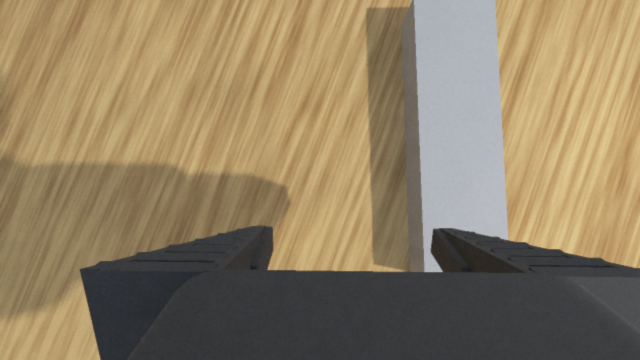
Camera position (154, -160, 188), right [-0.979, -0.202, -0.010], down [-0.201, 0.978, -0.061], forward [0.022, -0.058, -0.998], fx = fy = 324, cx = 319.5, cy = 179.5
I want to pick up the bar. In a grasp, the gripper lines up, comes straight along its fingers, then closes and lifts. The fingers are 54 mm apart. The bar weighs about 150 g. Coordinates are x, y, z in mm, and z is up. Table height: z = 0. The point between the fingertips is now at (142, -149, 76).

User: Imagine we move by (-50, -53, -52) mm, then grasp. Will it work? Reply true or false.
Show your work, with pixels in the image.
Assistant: Open fingertips: (406, 143) and (513, 144)
Their height above the table: 24 mm
Way in: clear.
The fingers overlap it by 5 mm from their tips.
Width at the pads: 40 mm
Once gripped, the pads press on it head-on.
Weight: about 150 g
Center of mass: (450, 140)
The pads can hold that.
Answer: true
